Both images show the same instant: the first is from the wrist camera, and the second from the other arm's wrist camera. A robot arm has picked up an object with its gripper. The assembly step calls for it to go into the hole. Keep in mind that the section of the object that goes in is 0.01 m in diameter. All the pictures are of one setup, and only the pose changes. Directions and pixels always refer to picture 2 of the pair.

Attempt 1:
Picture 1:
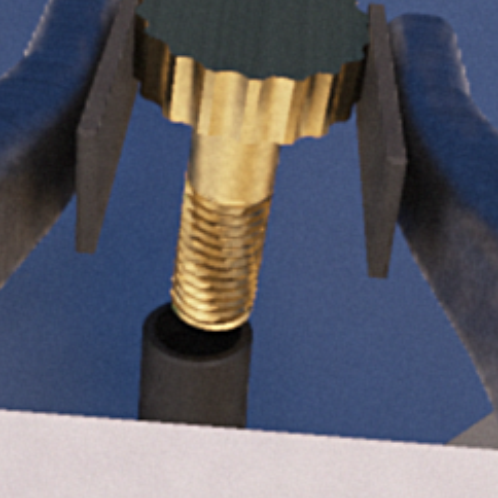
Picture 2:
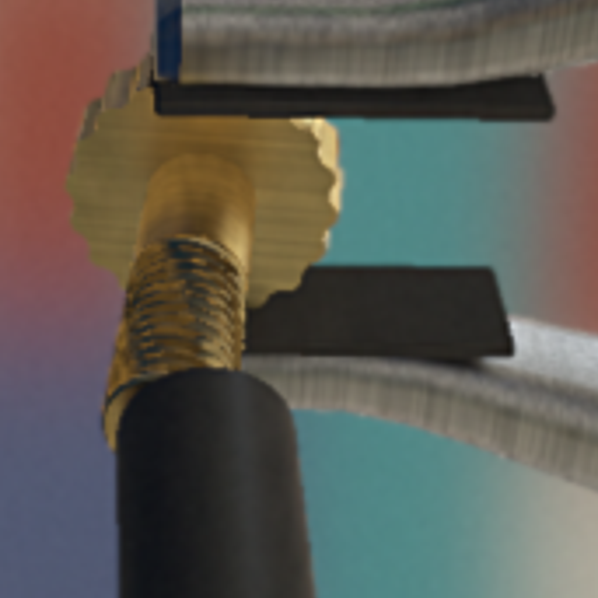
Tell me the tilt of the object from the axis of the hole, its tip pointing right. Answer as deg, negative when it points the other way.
-7
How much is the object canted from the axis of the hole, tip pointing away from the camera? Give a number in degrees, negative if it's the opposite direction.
-4
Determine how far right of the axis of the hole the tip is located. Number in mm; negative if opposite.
-2.9
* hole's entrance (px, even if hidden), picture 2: (205, 432)
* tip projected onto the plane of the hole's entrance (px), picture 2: (166, 445)
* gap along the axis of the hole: 1.8 mm

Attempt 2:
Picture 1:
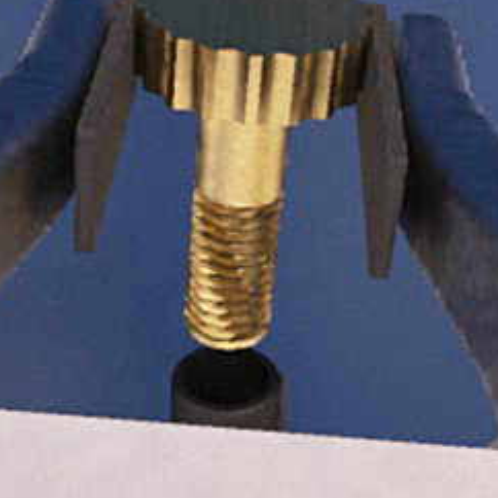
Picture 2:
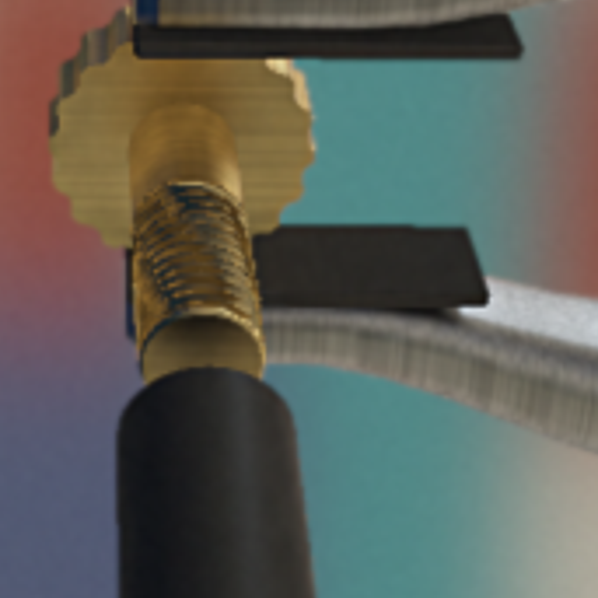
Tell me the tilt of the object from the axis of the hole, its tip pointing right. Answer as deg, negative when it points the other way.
+1
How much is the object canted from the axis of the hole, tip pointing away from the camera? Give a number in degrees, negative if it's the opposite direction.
-3
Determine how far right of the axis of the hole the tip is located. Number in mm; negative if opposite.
+0.1
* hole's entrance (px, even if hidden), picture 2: (205, 432)
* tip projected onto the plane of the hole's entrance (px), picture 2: (207, 432)
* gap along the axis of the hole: 7.9 mm

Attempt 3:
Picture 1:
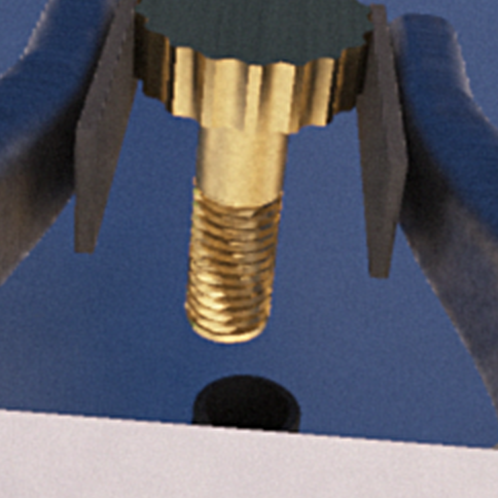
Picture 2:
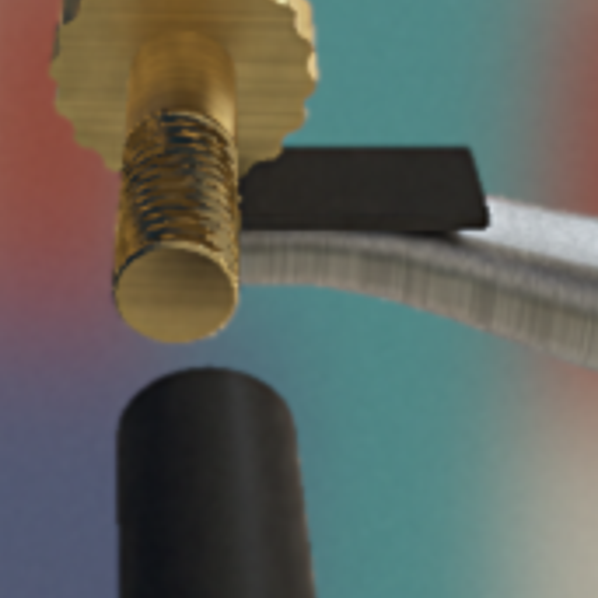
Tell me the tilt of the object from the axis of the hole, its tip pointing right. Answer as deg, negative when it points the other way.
-3
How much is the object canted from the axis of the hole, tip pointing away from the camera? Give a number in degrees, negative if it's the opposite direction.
0
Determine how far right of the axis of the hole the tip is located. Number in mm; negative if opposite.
-1.7
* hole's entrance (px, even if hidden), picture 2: (205, 432)
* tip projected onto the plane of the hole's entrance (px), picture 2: (180, 396)
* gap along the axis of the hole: 11.8 mm

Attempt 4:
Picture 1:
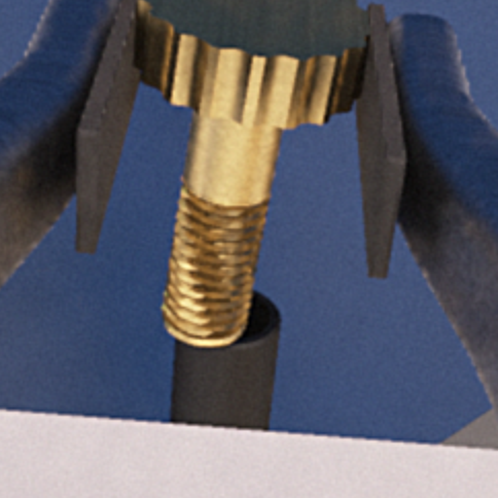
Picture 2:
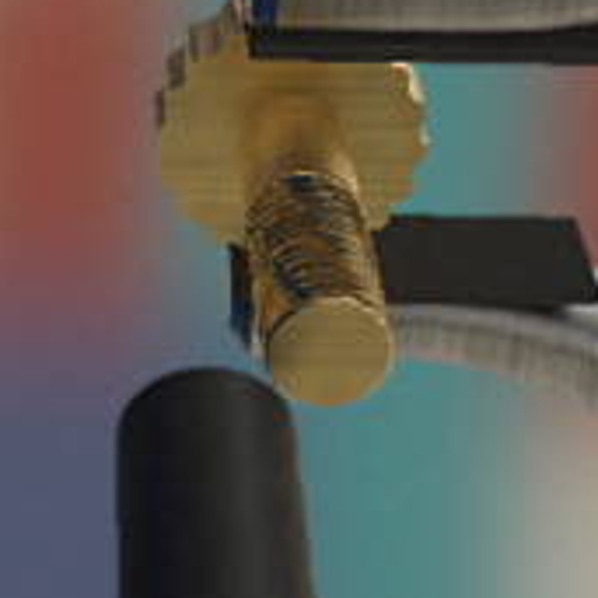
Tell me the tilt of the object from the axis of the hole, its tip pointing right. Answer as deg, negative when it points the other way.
+1
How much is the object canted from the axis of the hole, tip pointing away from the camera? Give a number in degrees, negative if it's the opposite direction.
-4
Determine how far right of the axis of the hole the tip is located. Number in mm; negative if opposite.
+9.5
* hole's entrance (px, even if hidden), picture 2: (205, 432)
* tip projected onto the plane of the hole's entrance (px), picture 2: (335, 403)
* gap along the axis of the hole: 5.4 mm

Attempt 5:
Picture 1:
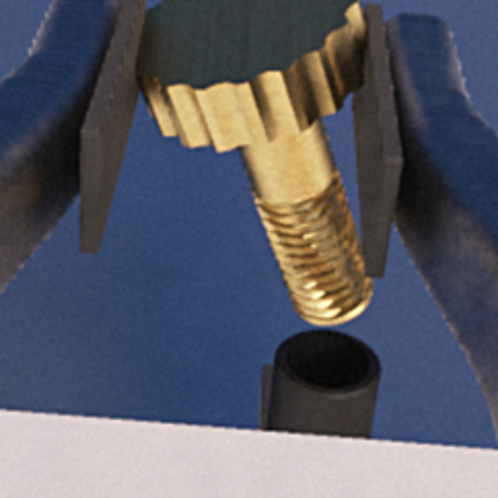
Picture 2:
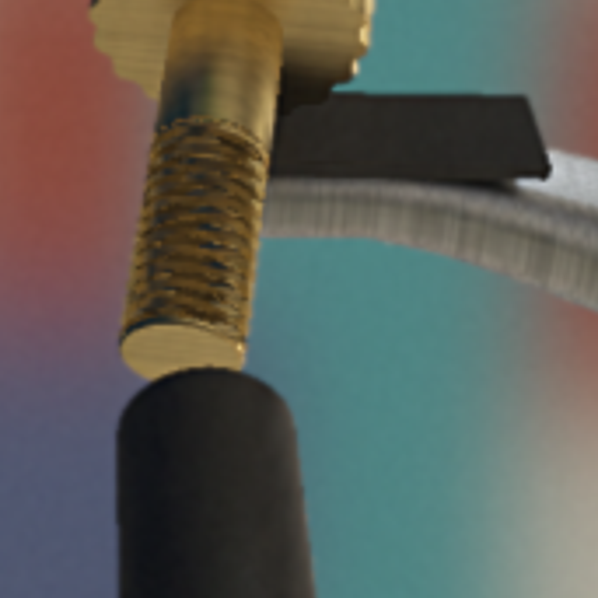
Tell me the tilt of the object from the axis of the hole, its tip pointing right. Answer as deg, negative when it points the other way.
-10
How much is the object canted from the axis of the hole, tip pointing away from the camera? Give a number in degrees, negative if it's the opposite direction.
+20
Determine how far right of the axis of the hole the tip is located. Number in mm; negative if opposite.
-1.5
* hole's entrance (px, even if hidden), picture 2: (205, 432)
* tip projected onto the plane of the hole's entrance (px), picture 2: (183, 429)
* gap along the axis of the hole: 8.3 mm

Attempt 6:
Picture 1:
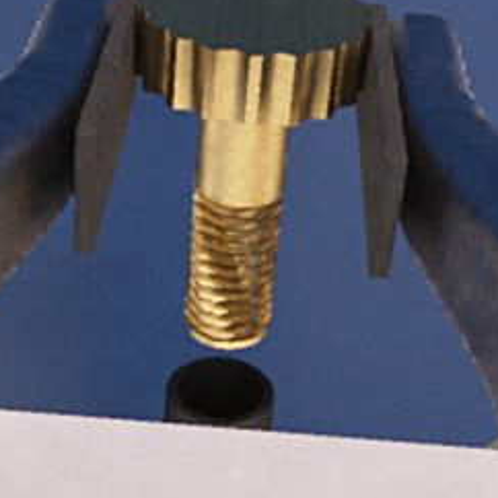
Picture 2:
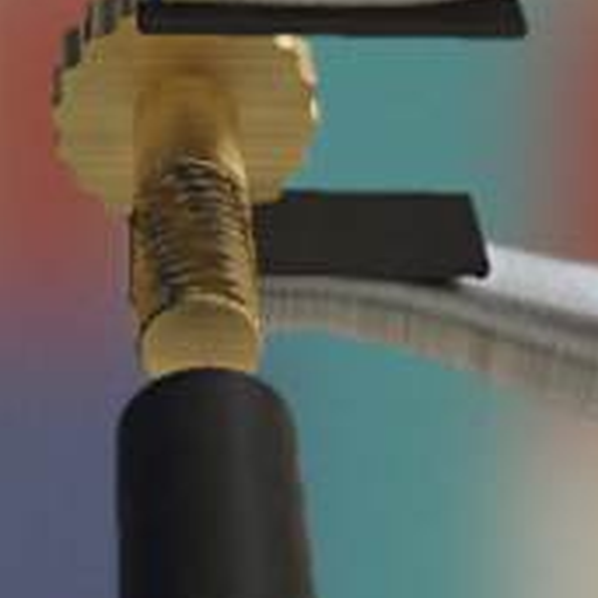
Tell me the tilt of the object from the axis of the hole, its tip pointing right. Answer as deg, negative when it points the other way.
0
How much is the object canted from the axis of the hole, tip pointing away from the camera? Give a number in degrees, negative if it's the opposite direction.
0
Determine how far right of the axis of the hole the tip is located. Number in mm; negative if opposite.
0.0
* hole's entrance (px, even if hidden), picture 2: (205, 432)
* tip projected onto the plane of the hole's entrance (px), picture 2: (205, 432)
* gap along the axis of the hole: 9.7 mm
